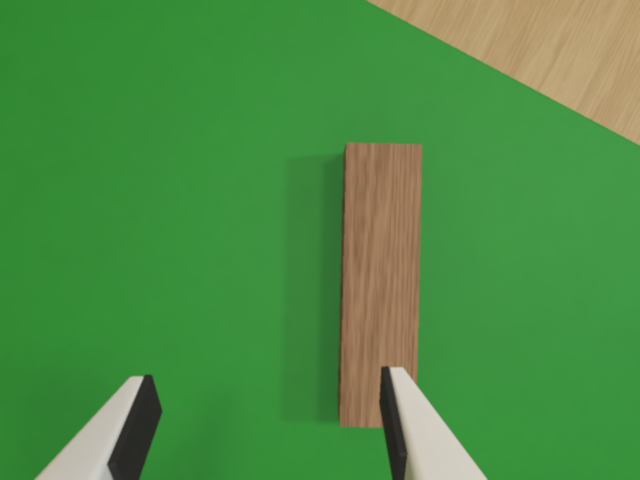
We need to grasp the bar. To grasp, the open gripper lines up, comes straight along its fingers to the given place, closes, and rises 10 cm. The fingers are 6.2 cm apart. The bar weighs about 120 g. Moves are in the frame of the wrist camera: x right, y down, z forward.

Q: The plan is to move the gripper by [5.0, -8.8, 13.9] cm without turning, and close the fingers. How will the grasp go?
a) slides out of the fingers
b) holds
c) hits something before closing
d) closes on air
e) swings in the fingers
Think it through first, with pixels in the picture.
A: Open fingertips: [327, 162] and [431, 159]
Their height above the table: 1.7 cm
Way in: clear.
The fingers overlap it by 1.7 cm from their tips.
Width at the pads: 4.4 cm
Once gripped, the pads press on it head-on.
Weight: about 120 g
Center of mass: [377, 282]
The pads can hold that.
Answer: b

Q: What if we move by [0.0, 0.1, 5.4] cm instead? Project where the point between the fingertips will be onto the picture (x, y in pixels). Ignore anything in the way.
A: [284, 344]

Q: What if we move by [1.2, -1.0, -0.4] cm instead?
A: [310, 357]
